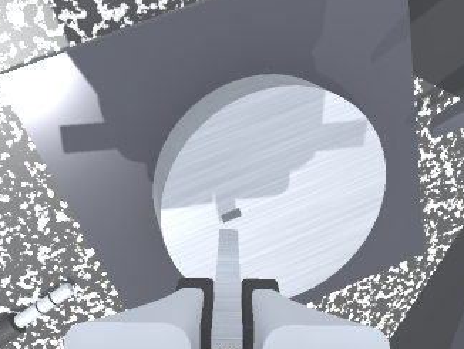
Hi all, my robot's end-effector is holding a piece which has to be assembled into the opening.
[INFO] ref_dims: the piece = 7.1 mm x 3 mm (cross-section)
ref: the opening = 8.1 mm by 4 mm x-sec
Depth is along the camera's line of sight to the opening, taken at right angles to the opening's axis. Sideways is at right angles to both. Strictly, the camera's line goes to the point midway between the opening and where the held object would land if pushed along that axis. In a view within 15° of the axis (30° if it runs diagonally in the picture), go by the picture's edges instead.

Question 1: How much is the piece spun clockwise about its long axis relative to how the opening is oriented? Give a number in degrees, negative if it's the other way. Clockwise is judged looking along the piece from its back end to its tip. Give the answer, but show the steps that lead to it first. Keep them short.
Across its tip, its midline runs from [219, 232] to [237, 233]
Matched to the opening, that would run from [219, 235] to [237, 230]
So it's rolled about 19° clockwise
Answer: 19
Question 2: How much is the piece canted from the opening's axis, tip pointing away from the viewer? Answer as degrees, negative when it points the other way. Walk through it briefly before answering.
Tip at [228, 233]
50 mm back along its center line: [227, 289]
If it were straight, that would be at [275, 315]
The difference has a component of 39.6 px toward the viewer
At about 2.58 px/mm, that's 39.6 / 2.58 = 15.3 mm
Its back end leans asin(15.3 / 50) = 18° that way, so its tip points away from the viewer
Answer: 18
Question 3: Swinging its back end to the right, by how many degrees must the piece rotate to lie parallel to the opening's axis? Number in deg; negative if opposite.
9
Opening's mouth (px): [231, 215]
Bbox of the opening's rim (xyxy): [220, 207, 241, 223]
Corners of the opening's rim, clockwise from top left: [220, 215], [239, 207], [241, 215], [223, 223]
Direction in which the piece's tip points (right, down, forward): [0.00, -0.29, 0.96]
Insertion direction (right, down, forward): [-0.28, -0.46, 0.84]
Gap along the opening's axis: 11.5 mm
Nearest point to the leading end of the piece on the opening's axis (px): [239, 228]
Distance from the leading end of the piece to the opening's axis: 4.7 mm
